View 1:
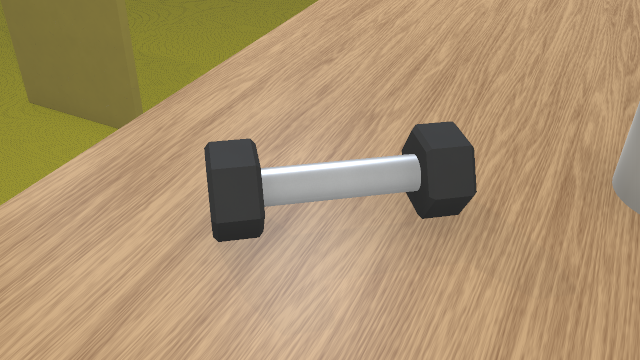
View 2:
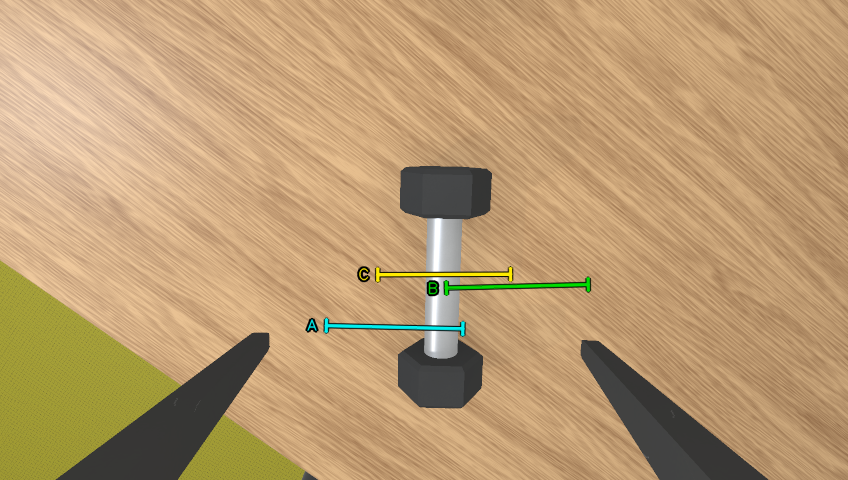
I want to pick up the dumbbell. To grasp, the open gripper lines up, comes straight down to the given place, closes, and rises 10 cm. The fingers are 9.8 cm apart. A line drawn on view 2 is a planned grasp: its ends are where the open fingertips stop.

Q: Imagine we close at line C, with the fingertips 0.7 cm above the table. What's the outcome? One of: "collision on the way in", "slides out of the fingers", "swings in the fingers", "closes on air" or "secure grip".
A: secure grip
